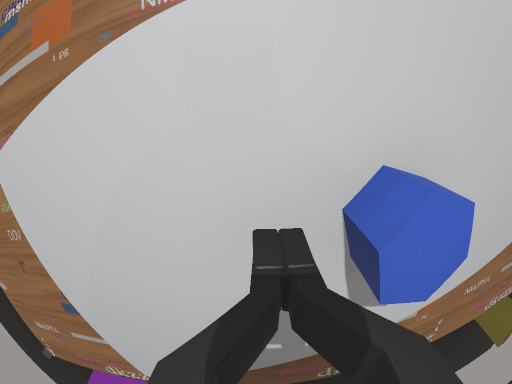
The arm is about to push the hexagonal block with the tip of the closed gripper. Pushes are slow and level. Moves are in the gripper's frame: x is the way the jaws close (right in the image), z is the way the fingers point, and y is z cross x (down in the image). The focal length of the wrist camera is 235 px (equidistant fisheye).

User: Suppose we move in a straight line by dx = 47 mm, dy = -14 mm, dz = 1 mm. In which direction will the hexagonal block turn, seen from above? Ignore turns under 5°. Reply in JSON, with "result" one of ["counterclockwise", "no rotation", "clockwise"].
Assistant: {"result": "clockwise"}

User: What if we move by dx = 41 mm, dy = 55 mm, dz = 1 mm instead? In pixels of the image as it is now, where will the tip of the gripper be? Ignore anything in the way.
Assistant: (345, 324)

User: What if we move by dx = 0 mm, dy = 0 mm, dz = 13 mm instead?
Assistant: (273, 233)
